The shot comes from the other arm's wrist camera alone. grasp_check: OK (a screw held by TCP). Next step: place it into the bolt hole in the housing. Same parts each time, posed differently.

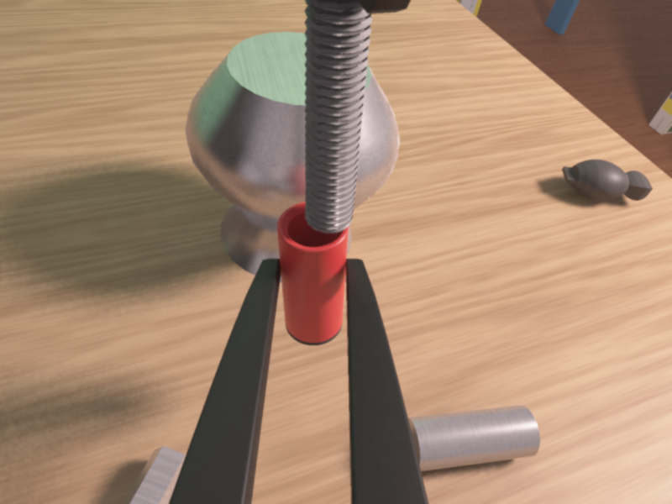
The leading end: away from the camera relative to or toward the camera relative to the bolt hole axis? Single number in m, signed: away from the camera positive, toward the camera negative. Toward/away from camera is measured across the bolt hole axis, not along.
0.003
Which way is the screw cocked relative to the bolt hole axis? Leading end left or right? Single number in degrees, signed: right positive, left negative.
-1
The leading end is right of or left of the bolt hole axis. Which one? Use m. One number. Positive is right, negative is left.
0.005
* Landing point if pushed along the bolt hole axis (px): [328, 218]

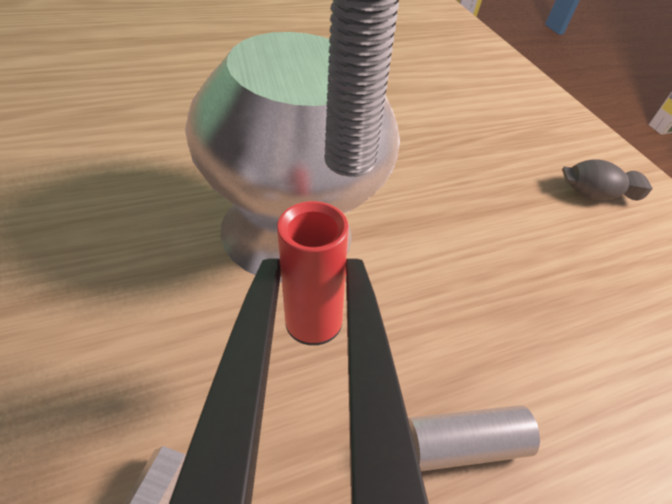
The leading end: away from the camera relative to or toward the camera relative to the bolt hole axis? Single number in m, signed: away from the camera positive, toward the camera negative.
0.006
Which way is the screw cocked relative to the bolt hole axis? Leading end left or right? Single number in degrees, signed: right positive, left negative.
-1
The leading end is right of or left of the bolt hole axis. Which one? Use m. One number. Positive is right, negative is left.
0.011
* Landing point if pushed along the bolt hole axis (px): [346, 213]

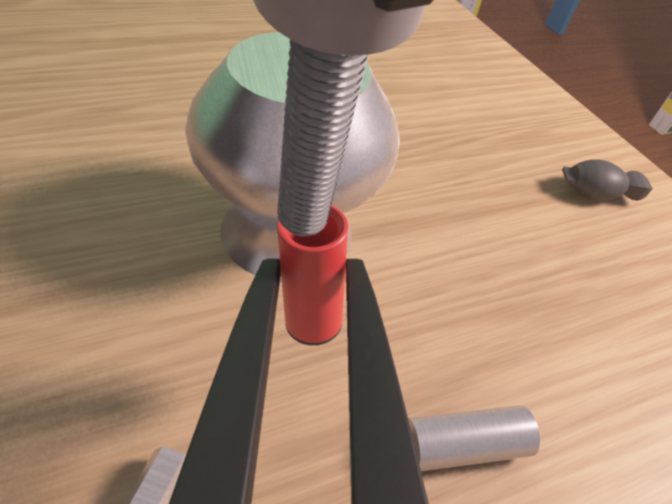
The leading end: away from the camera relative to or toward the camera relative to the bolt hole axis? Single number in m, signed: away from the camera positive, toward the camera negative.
-0.004
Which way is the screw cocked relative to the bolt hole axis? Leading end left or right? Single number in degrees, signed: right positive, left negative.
-6
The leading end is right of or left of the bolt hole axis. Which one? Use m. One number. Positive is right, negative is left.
-0.003
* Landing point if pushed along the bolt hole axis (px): [303, 234]

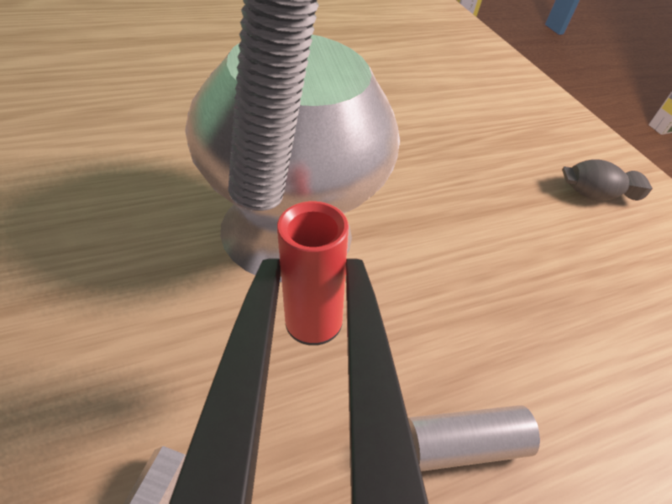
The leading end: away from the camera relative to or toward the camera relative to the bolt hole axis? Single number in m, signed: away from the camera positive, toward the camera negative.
-0.006
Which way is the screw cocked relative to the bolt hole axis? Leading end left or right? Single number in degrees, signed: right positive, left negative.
-11
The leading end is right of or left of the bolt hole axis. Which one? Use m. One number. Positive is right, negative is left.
-0.017
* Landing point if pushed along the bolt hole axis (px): [261, 240]

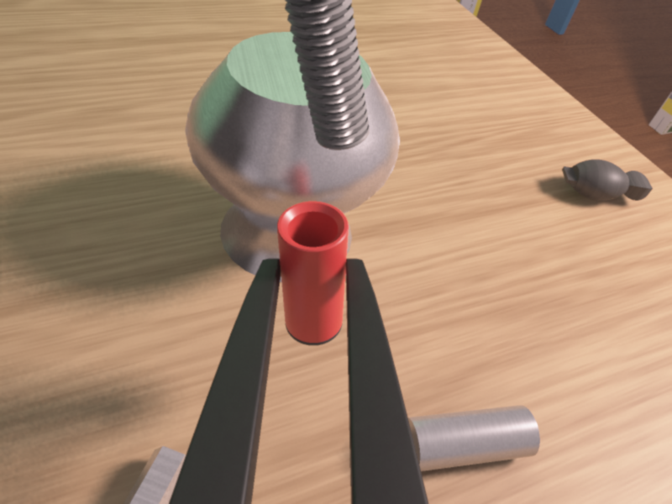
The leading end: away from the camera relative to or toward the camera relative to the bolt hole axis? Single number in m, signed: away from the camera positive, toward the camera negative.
0.005
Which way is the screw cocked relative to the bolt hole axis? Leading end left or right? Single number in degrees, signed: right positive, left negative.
11
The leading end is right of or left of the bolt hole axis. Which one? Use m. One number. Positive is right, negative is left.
0.009
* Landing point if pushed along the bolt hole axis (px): [339, 213]

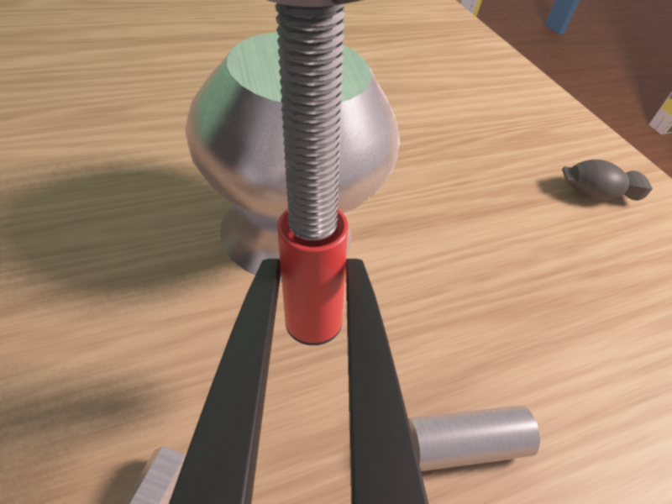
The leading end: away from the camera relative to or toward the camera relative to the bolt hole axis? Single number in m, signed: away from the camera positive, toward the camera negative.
0.000
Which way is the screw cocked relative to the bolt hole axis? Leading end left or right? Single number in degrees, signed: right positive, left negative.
0
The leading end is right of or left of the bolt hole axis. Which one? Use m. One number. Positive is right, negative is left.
0.000
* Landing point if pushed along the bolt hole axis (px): [312, 224]

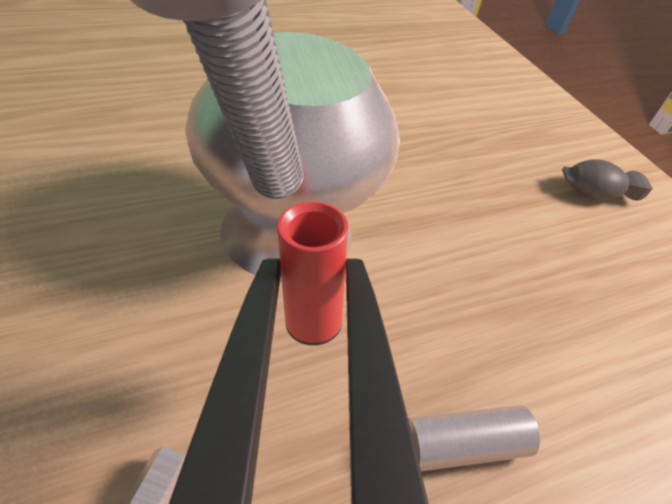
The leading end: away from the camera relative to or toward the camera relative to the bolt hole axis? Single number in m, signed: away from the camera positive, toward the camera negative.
0.003
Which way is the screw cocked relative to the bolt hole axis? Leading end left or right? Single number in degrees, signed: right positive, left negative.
6
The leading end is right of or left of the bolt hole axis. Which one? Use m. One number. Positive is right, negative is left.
-0.010
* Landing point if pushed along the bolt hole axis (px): [281, 218]

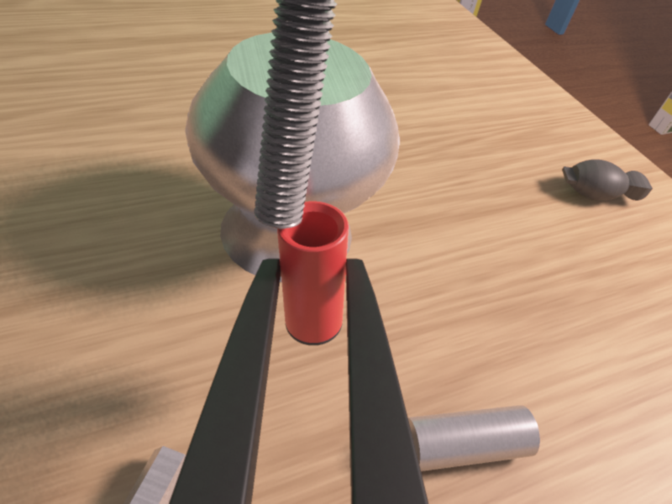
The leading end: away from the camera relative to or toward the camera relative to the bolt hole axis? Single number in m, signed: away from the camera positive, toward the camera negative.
0.002
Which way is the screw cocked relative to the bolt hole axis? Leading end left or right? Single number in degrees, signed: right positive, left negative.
-10
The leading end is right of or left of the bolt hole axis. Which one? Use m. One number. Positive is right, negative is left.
-0.011
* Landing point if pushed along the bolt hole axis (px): [278, 221]
